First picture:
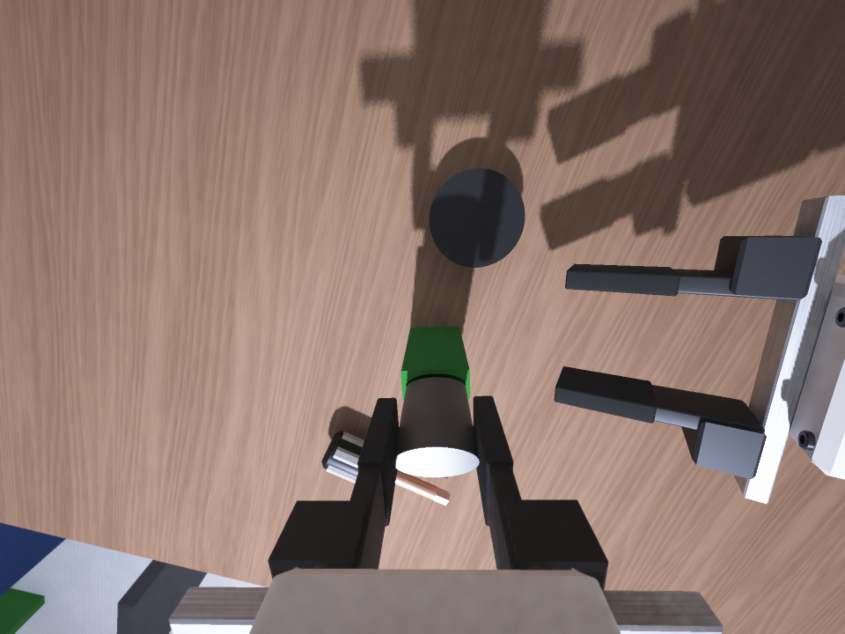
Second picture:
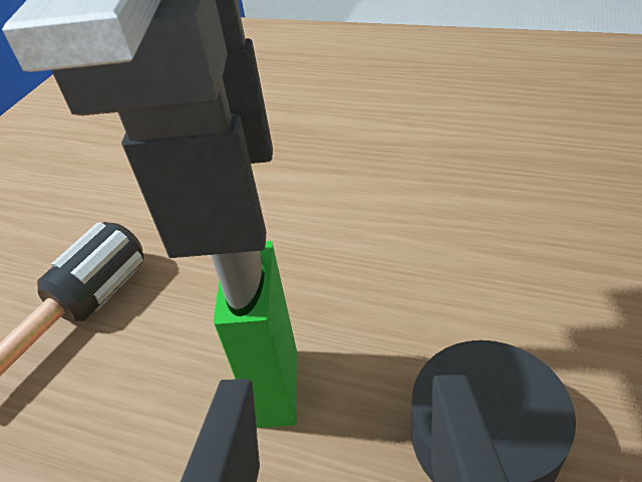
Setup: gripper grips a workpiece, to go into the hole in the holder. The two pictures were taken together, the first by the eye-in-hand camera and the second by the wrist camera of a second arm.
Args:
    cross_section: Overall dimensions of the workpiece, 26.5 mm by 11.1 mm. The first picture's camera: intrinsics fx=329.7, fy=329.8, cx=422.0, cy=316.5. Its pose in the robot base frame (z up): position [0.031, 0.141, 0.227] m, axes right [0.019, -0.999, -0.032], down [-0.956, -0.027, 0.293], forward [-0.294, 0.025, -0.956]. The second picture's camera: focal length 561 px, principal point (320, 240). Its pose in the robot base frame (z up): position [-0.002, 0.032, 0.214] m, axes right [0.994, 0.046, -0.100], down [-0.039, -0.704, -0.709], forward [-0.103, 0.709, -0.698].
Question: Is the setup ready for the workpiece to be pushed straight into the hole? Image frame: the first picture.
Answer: Yes. It's lined up and straight, so guide it straight in.
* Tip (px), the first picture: (435, 388)
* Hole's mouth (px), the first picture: (435, 385)
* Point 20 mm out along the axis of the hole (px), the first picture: (436, 410)
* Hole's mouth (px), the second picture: (244, 279)
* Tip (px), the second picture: (242, 272)
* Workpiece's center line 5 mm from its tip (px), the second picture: (238, 260)
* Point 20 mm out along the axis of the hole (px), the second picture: (229, 229)
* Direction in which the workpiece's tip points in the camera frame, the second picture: [0.10, 0.71, 0.69]
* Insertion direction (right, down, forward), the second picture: [0.10, 0.71, 0.70]
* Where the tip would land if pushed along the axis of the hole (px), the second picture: (244, 279)
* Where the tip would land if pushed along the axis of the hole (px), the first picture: (435, 385)
